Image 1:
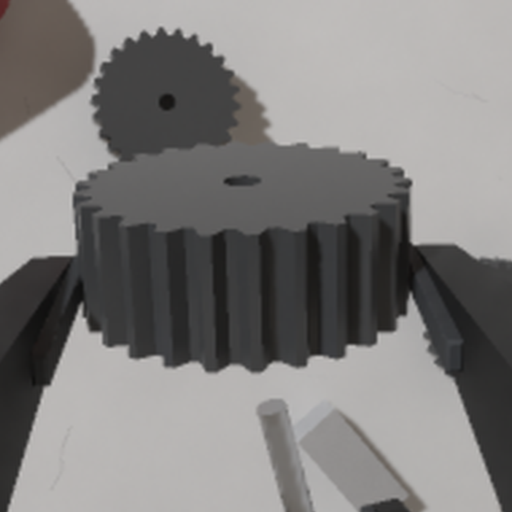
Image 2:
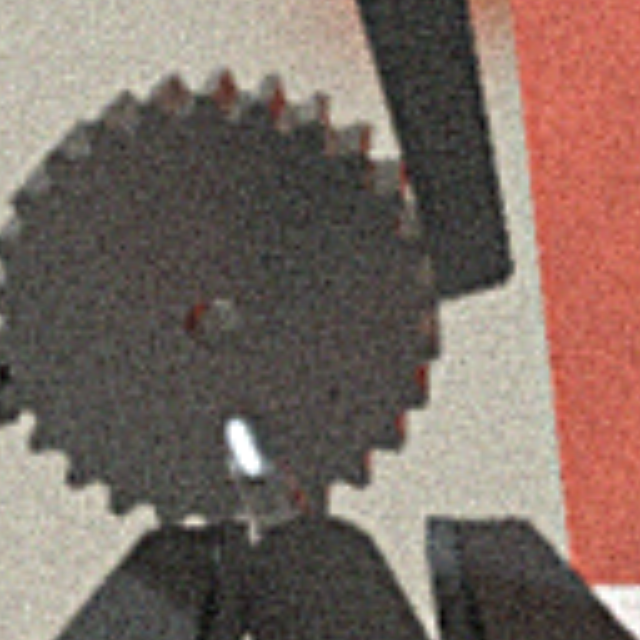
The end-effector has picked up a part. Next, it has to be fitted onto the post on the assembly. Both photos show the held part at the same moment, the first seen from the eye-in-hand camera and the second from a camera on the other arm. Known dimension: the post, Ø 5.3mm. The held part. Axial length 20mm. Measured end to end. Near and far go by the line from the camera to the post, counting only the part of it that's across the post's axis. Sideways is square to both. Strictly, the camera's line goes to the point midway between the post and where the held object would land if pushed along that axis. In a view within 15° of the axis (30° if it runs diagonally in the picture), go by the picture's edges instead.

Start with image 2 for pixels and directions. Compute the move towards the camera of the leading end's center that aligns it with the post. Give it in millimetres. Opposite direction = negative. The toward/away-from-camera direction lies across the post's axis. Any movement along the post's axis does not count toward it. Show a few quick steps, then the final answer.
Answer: Image 2: leading end at [212, 325], post at [246, 438]
Image 1: leading end at [246, 299], post at [271, 406]
Let g be the gap along the axis, d the offset away from image 2's camera, and s the offset to the right in image 2
s ≈ 1.8 mm
In image 2 it looks 13.1 mm out along the axis: 0.32 g - 0.95 d + 0.01 s = 13.1
In image 1 it looks 17.4 mm out along the axis: 0.87 g + 0.48 d - 0.09 s = 17.4
Solving: g = 23.4 mm, d = -5.9 mm
Answer: -5.9
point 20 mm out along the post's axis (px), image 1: [243, 304]
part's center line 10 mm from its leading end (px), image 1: [244, 241]
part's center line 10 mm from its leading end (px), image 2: [220, 302]
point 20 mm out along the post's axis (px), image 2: [223, 387]
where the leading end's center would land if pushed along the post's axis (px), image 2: [238, 379]
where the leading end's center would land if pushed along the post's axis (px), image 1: [279, 423]

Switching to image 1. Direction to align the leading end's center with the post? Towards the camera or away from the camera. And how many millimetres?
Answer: 6.3 mm away

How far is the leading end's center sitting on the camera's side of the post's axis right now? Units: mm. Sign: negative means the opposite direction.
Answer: 6.3
